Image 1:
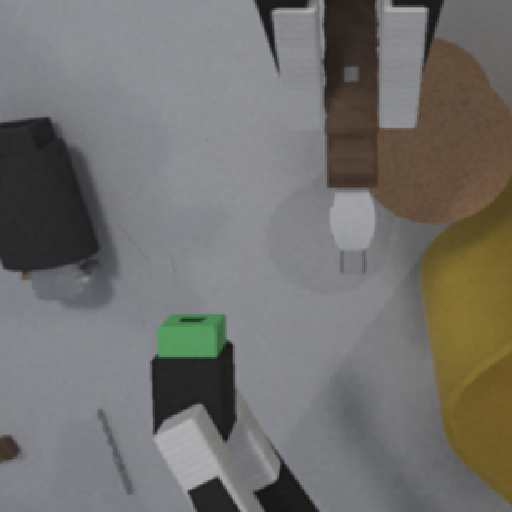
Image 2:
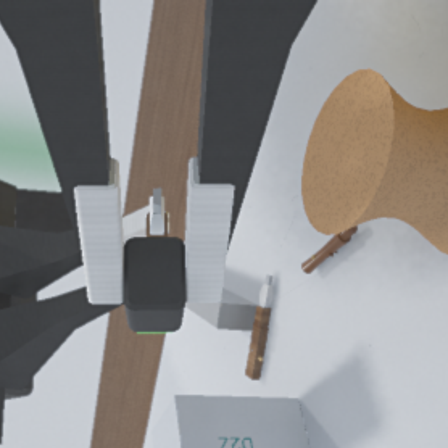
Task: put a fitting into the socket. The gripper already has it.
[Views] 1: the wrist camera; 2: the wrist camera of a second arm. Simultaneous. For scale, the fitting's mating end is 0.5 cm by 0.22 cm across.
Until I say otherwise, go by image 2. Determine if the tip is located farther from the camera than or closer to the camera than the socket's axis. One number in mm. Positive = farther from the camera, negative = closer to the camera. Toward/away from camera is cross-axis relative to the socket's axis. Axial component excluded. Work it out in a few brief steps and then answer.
Image 2: tip at (157, 196), socket at (154, 308)
Image 1: tip at (353, 273), socket at (192, 319)
Let g be the gap along the axis, d the offset away from image 2's camera, and s the offset to the right in image 2
s ≈ 0.5 mm
In image 2 it looks -28.2 mm out along the axis: 0.29 g - 0.96 d + 0.01 s = -28.2
In image 1 it looks 6.0 mm out along the axis: 0.95 g - 0.08 d + 0.29 s = 6.0
Solving: g = 8.9 mm, d = 32.1 mm
Answer: 32.1

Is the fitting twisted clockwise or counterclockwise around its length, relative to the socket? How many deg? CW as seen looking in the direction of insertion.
1 degree counterclockwise
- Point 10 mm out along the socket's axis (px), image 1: (190, 270)
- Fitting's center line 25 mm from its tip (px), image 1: (351, 146)
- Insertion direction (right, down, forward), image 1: [0.01, 0.99, 0.10]
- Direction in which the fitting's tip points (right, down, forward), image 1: [0.01, 0.99, 0.10]
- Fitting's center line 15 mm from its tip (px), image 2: (157, 222)
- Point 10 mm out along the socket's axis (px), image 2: (154, 320)
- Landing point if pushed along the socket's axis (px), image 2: (157, 178)
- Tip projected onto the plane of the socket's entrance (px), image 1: (353, 317)

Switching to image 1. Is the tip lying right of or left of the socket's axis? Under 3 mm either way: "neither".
Right

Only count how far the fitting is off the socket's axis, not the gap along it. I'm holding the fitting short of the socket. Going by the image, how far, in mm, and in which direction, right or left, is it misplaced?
31.9 mm, right
